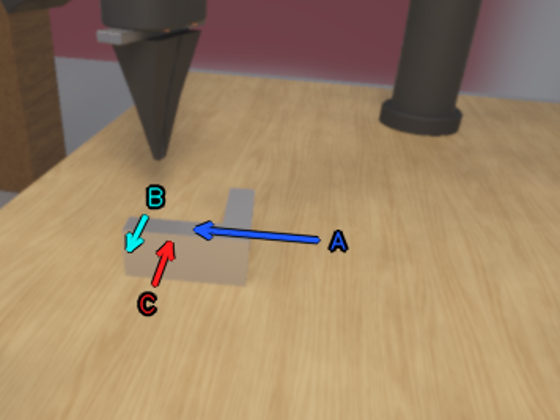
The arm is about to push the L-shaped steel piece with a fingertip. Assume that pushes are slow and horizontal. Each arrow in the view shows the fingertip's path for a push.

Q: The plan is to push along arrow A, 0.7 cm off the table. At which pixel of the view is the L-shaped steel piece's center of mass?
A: [209, 240]

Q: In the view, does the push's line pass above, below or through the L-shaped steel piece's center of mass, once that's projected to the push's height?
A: Above it

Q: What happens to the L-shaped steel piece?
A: It slides, and turns counterclockwise by about 40° (seen from above).
